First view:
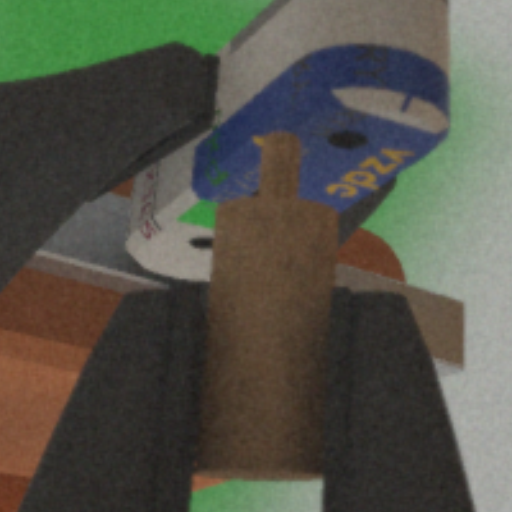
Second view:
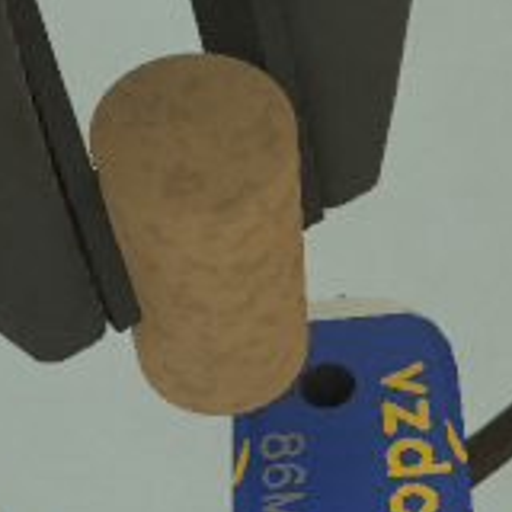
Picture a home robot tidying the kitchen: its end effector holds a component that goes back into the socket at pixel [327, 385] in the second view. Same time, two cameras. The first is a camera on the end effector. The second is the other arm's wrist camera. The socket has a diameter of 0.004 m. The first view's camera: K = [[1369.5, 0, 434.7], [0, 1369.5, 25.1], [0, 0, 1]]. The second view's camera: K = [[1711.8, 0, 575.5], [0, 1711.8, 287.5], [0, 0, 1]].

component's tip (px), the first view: [282, 137]
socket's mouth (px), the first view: [348, 140]
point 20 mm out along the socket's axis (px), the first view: [340, 341]
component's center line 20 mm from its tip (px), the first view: [268, 351]
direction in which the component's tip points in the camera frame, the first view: [0.02, -0.92, 0.39]
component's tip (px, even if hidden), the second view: [230, 392]
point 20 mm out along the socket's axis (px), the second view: [297, 200]
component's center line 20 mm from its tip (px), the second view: [208, 236]
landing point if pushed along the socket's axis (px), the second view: [232, 402]
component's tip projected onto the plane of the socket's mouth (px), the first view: [282, 125]
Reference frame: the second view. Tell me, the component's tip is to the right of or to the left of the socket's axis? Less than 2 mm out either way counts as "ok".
left
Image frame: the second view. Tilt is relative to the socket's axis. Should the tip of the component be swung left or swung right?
It should be swung right.
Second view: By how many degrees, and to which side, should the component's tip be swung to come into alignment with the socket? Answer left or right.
2.9 degrees, right
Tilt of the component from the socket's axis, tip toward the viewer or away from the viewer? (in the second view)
away
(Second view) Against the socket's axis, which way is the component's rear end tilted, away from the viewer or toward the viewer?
toward
